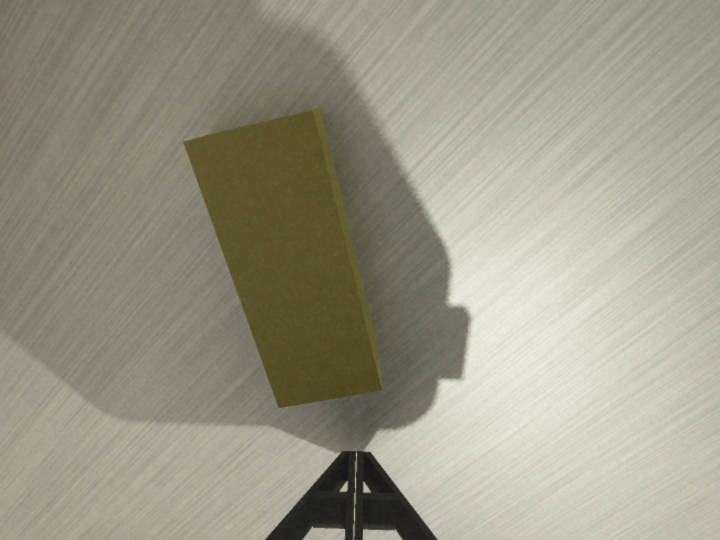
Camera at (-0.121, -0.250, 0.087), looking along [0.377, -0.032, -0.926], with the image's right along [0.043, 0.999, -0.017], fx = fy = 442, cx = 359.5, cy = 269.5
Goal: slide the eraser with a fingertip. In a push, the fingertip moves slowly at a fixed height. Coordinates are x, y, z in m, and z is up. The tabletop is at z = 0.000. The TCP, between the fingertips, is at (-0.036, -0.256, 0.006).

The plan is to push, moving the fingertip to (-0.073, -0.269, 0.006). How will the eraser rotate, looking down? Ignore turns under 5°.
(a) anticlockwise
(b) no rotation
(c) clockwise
c

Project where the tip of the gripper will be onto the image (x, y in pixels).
(288, 335)

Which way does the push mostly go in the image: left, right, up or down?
up

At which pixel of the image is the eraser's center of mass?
(298, 267)

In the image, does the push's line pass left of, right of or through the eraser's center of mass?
Left of it

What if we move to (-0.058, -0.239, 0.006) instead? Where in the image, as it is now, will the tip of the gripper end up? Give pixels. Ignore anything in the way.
(427, 389)
